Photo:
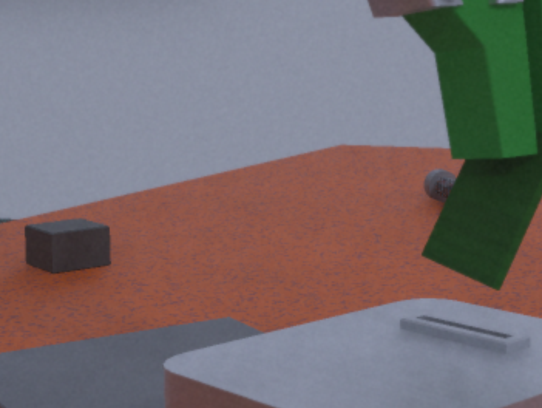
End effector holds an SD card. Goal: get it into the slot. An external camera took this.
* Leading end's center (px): (458, 272)
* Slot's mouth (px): (462, 326)
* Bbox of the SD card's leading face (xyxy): [420, 255, 499, 291]
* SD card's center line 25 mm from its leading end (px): (510, 159)
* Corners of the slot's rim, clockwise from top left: (415, 317), (423, 315), (513, 335), (504, 338)
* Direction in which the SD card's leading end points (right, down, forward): [-0.43, 0.89, -0.13]
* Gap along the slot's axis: 11.0 mm
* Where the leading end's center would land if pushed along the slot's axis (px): (459, 327)
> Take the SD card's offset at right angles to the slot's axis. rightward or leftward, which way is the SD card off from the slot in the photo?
leftward
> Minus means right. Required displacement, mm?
-0.7 mm
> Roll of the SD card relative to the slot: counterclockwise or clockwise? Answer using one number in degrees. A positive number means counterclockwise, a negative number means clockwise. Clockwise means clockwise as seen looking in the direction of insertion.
-9
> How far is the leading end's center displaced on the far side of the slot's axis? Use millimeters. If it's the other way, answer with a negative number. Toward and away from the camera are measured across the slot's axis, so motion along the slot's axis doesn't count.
-0.7
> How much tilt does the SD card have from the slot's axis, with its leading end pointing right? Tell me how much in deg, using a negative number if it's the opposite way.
-26
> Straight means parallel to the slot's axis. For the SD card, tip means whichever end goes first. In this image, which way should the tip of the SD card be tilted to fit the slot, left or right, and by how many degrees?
Right, 26 degrees
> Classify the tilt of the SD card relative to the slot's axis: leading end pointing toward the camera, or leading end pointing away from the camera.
Toward
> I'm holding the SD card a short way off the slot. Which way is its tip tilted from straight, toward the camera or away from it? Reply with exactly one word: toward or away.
toward
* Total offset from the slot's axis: 1.0 mm
